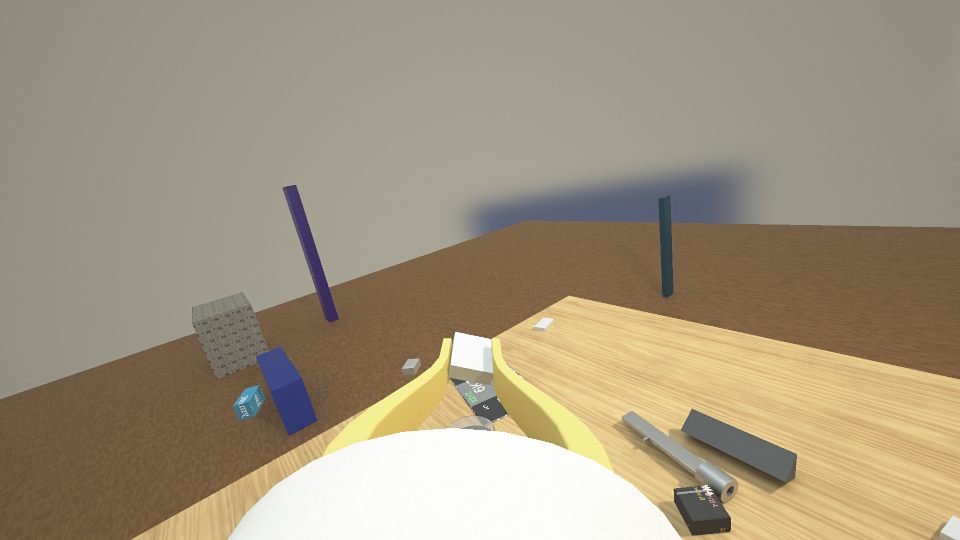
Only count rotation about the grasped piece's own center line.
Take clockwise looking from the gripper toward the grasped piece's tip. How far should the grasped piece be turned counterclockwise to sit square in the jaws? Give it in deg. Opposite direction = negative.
13
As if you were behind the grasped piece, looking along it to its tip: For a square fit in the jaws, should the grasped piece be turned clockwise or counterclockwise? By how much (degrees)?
counterclockwise, 13°
